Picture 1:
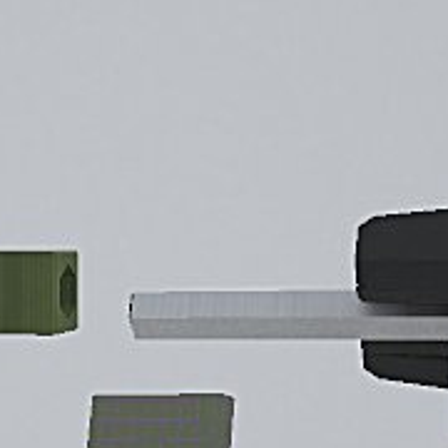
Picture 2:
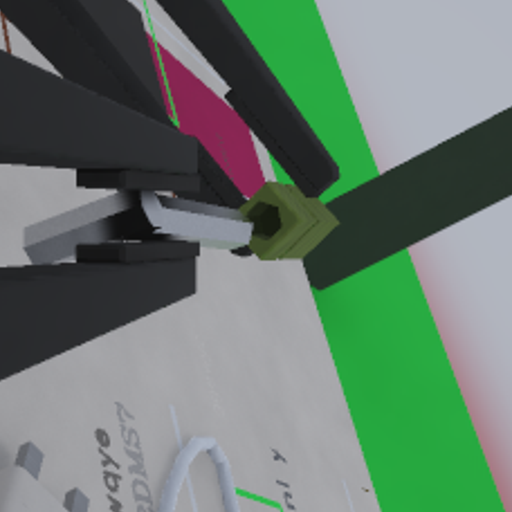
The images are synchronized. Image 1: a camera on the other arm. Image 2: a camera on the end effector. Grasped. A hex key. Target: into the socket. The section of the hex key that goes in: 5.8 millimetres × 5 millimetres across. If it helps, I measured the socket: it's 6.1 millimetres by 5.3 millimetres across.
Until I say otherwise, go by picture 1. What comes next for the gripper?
Swing the hex key's tail end 2.1 degrees farther from the camera, pivoting on its tip. Twist it 24.0 degrees counterclockwise, as seen from its tail end. Move the hex key 2.2 mm up in the image. Then push it straight in.
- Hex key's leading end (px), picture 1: [135, 313]
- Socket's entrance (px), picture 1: [68, 291]
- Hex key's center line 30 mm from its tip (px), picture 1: [426, 312]
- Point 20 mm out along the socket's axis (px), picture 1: [251, 294]
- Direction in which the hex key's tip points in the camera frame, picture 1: [-0.94, 0.02, 0.34]
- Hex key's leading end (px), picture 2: [235, 230]
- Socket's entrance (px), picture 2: [263, 220]
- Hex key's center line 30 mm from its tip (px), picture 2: [148, 217]
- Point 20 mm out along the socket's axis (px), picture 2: [215, 218]
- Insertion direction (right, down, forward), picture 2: [0.26, 0.02, 0.97]
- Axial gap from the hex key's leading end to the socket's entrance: 7.6 mm
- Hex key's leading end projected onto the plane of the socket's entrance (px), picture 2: [252, 230]
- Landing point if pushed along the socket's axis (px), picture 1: [68, 312]
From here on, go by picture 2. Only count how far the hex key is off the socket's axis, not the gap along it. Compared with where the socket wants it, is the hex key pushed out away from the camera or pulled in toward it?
Pushed out
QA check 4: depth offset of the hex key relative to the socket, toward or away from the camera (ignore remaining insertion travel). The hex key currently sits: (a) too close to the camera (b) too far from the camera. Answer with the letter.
b
